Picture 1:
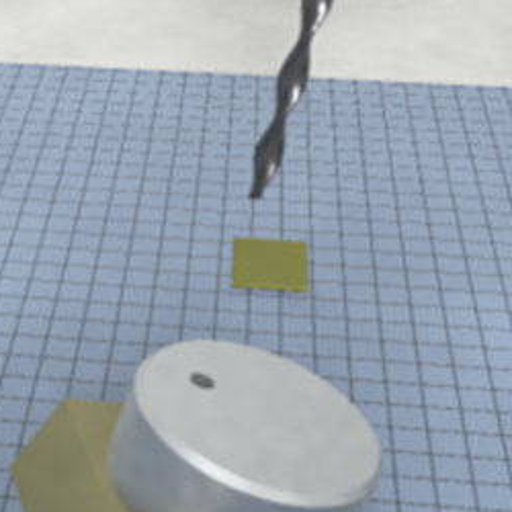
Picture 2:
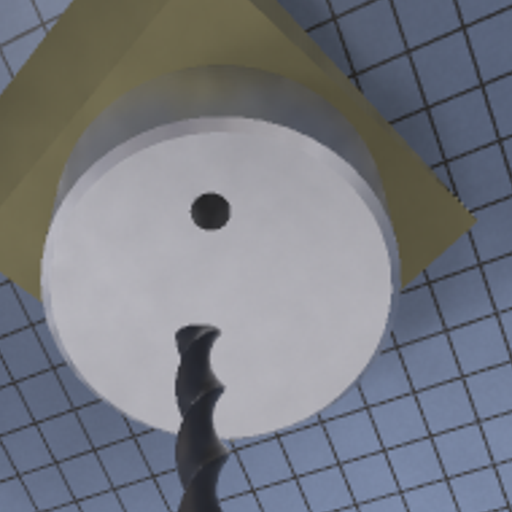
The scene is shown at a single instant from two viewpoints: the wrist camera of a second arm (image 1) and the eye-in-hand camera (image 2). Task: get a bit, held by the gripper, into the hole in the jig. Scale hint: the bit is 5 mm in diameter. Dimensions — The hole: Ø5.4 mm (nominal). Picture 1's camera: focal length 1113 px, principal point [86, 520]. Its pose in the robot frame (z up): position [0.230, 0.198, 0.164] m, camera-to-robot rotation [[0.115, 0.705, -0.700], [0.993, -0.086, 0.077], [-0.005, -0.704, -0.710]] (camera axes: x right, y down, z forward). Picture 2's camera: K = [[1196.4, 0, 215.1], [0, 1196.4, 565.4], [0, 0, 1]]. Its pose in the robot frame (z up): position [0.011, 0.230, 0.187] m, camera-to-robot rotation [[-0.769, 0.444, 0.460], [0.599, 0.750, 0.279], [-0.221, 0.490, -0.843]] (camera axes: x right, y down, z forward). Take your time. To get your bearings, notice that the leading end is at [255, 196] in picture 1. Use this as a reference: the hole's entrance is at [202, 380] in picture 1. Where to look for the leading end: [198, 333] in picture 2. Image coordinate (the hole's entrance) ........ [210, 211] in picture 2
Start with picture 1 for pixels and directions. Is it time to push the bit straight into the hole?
No. Tilt the bit's tail end 5 deg to the right and 3 deg nearer to the camera, pivoting on its leading end. Shift the bit 4.1 mm to the right. Then guide it straight in.

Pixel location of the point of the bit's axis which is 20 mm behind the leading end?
[292, 77]

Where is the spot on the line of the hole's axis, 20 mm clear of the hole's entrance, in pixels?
[240, 292]

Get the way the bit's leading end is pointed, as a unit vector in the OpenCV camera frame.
[-0.21, 0.79, 0.58]

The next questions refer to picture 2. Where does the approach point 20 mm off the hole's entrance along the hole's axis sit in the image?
[210, 286]

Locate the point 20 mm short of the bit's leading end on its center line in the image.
[201, 426]

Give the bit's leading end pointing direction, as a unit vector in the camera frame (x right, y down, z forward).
[-0.03, -0.59, 0.81]

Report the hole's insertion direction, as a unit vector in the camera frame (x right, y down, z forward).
[0.00, -0.67, 0.75]

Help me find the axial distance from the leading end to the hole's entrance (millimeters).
37.5

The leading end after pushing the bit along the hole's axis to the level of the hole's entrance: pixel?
[201, 183]

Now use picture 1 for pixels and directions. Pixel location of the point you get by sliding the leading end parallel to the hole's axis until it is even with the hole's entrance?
[182, 373]
